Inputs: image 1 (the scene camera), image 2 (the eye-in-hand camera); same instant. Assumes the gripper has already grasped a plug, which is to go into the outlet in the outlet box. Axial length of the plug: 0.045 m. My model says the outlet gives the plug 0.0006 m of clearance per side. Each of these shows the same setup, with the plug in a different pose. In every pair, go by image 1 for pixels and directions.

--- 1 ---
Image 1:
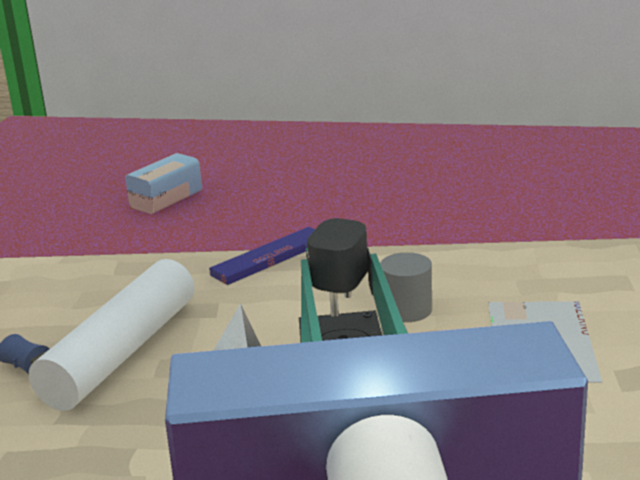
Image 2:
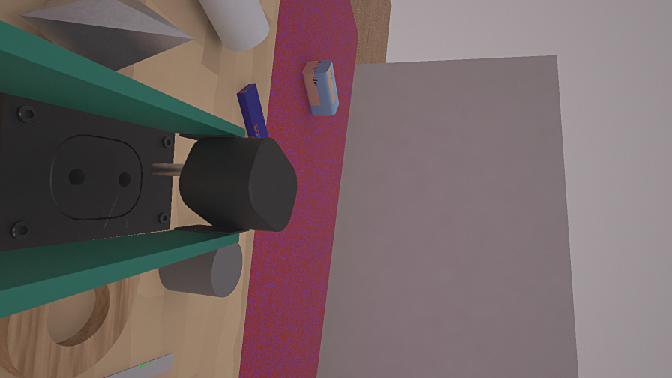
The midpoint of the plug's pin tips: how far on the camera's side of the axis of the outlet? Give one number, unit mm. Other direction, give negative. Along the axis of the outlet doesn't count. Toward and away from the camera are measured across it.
-14
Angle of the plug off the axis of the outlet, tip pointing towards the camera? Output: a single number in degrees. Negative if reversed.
-3.1
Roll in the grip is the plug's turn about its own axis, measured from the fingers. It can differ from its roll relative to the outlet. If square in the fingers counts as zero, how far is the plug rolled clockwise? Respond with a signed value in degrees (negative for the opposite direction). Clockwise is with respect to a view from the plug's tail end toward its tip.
28.0
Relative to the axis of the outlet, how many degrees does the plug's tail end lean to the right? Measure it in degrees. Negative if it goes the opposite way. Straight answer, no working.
-0.5
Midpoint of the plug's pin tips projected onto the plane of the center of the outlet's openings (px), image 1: (343, 333)
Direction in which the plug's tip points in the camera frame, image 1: [0.06, 0.87, 0.48]

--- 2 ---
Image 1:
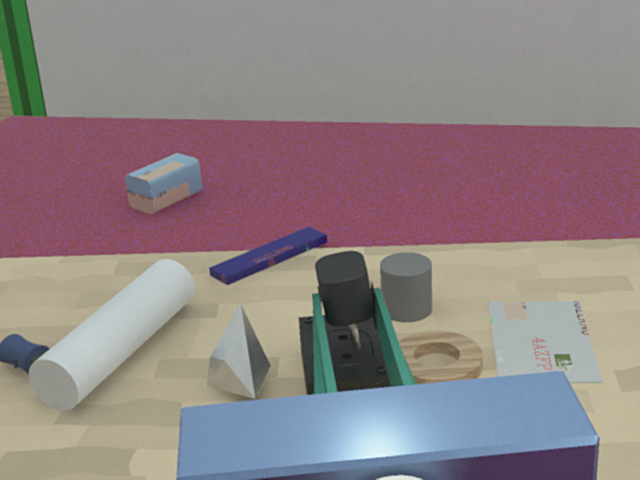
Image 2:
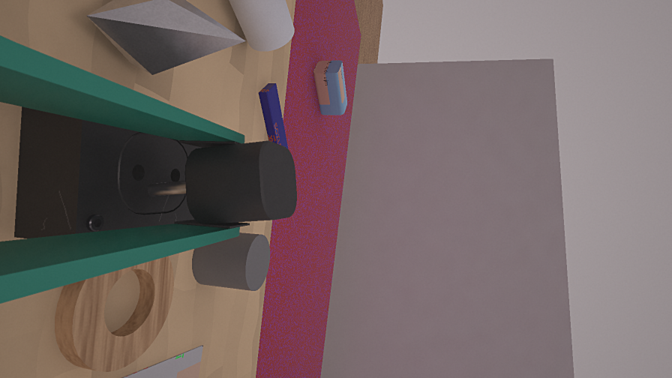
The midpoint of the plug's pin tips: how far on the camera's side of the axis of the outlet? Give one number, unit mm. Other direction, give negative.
-3
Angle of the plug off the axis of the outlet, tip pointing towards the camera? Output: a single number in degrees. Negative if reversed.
-0.1
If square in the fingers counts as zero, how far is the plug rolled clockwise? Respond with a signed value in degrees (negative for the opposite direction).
0.0
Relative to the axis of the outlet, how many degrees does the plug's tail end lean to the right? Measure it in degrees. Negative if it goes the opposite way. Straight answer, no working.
-7.3
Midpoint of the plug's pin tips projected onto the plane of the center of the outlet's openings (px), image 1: (355, 342)
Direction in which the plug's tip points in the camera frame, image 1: [0.18, 0.88, 0.43]

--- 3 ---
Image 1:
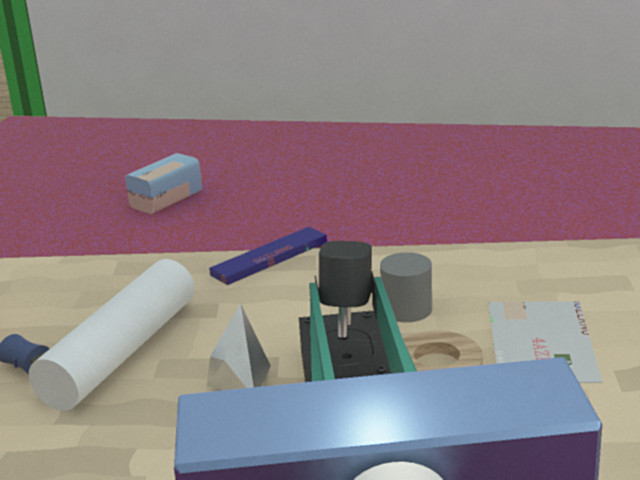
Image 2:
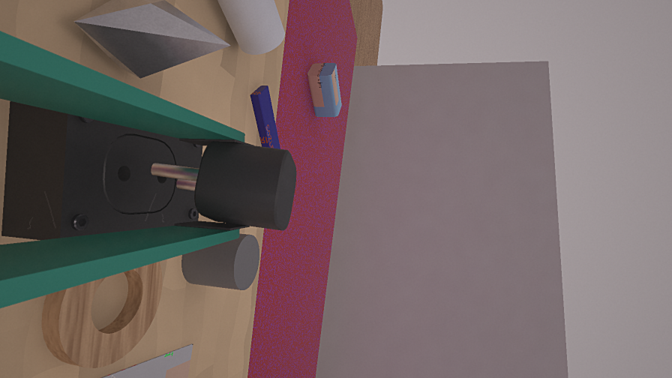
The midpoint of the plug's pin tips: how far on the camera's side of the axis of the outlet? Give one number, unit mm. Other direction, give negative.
2
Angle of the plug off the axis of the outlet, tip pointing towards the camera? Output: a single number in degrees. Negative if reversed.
11.2
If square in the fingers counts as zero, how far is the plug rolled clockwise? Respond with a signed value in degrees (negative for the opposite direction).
13.0
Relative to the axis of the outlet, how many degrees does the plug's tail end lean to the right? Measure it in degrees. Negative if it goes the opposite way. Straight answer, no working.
3.5
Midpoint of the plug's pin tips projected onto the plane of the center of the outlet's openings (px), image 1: (345, 348)
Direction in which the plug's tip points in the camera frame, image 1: [0.00, 0.97, 0.25]

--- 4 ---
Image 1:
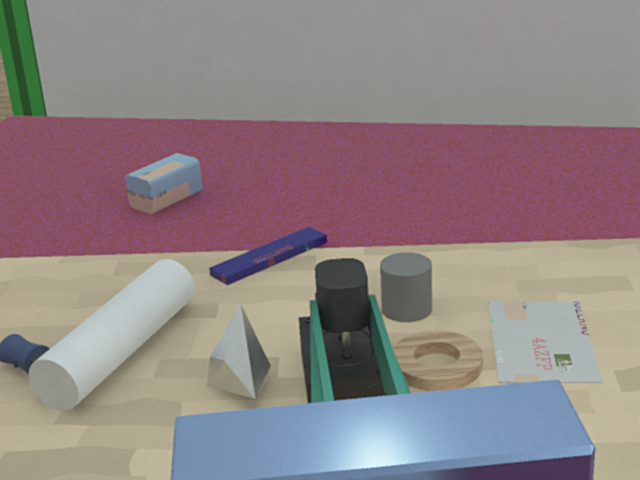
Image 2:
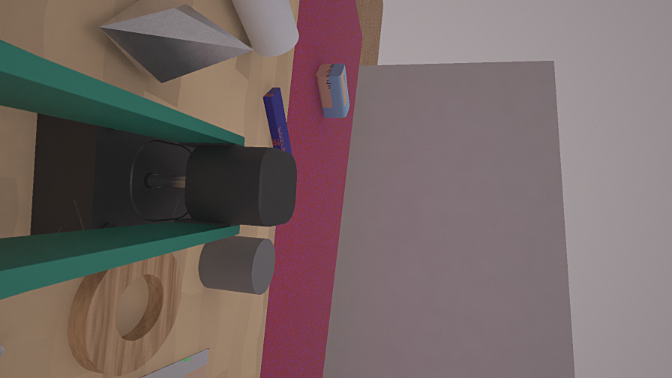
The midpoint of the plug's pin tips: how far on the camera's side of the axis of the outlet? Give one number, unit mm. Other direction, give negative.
0
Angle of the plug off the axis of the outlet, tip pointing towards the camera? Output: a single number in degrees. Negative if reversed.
0.0
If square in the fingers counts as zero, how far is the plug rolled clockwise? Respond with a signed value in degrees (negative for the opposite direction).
0.0
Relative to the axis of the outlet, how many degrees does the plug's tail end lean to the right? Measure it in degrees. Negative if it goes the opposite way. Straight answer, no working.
0.0
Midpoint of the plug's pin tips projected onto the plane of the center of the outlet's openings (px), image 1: (344, 346)
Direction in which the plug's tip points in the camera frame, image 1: [0.05, 0.90, 0.43]
